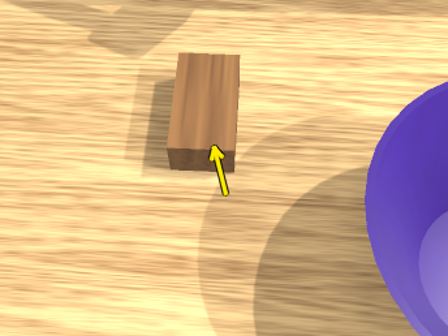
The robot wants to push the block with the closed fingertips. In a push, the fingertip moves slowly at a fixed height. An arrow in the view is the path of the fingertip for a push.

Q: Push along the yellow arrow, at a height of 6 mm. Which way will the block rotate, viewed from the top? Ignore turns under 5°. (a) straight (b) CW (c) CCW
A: a
